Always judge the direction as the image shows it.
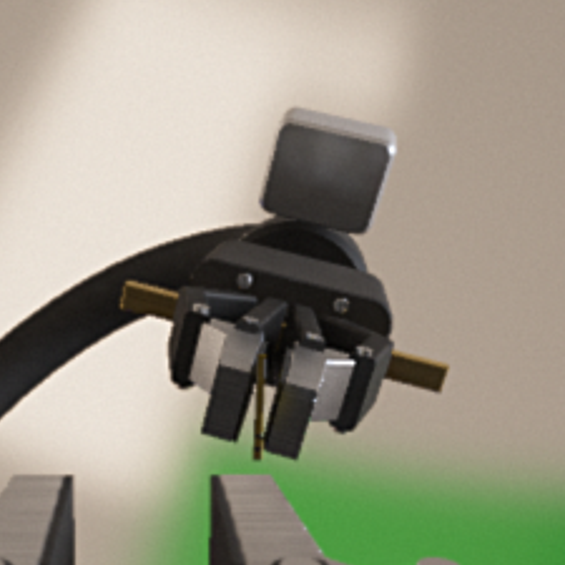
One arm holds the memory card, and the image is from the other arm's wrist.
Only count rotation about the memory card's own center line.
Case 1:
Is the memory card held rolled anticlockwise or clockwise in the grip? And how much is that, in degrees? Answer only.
13° anticlockwise

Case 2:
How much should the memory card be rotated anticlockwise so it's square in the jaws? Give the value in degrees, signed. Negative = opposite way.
-13
